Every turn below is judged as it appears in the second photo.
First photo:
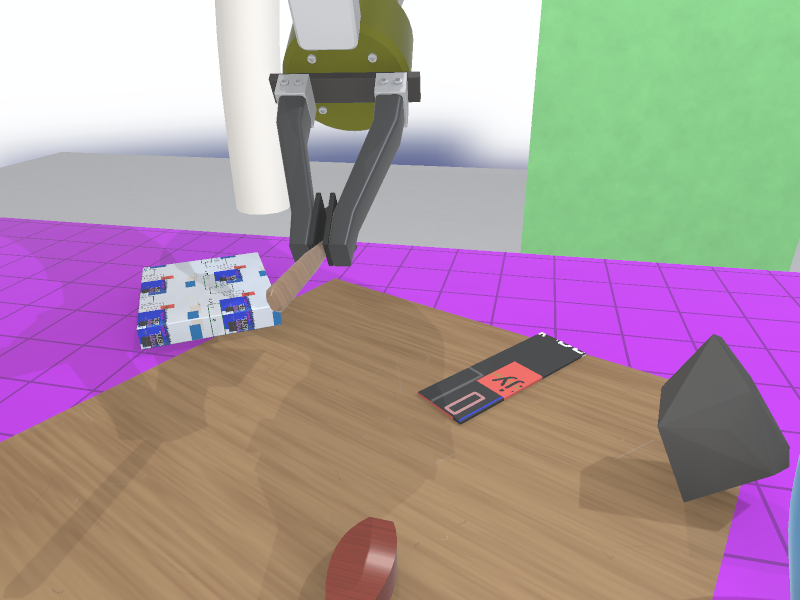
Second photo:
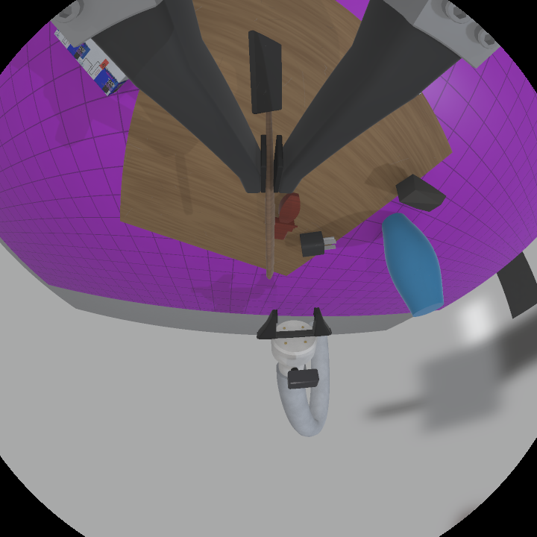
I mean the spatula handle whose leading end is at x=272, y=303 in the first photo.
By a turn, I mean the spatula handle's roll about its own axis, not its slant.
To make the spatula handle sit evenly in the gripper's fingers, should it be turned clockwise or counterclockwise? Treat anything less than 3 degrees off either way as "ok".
counterclockwise

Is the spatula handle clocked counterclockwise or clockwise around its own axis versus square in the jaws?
clockwise
